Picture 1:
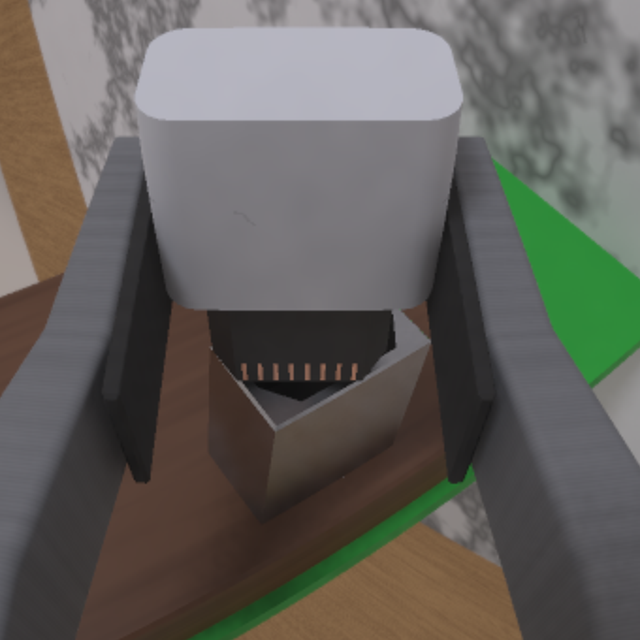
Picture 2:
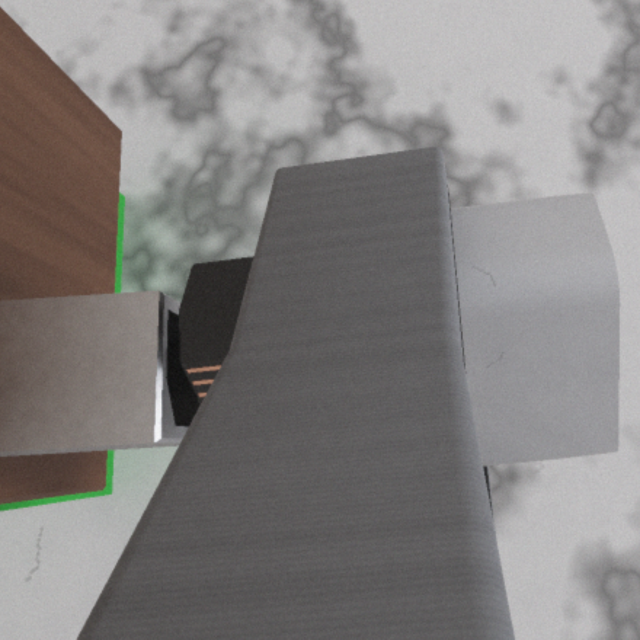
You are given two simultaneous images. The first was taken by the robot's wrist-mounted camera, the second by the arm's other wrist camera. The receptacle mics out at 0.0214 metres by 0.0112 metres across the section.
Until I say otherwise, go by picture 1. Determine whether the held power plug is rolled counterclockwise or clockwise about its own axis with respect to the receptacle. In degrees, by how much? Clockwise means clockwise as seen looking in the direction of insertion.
Clockwise, 36°
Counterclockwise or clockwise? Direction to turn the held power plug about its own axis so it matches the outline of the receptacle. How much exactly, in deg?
Counterclockwise, 36°
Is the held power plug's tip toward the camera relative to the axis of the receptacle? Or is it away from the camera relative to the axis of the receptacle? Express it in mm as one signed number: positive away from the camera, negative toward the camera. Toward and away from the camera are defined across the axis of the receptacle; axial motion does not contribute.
-3.0
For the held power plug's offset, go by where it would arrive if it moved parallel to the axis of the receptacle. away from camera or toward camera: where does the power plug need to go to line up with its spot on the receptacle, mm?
away from camera, 3.0 mm
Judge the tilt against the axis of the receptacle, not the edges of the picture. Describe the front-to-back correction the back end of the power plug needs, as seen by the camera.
Leaning away from the camera
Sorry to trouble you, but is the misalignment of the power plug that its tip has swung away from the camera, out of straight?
Yes
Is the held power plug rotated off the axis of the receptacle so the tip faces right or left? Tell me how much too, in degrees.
Right, 5°
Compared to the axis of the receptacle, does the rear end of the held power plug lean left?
Yes
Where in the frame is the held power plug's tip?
(299, 345)
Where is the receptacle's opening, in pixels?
(323, 343)
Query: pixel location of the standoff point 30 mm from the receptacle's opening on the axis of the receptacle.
(357, 167)
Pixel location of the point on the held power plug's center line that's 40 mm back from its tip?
(298, 79)
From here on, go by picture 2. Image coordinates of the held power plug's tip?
(212, 371)
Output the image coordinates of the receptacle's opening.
(196, 375)
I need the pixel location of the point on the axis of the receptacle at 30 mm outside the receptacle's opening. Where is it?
(467, 358)
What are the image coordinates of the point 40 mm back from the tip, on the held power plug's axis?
(594, 327)
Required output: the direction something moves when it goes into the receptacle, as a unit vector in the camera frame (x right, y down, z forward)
[-1.00, 0.07, 0.03]
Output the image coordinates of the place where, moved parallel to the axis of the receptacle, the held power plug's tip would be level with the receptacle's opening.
(185, 372)
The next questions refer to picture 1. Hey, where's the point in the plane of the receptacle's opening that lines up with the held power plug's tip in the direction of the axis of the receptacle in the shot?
(297, 358)
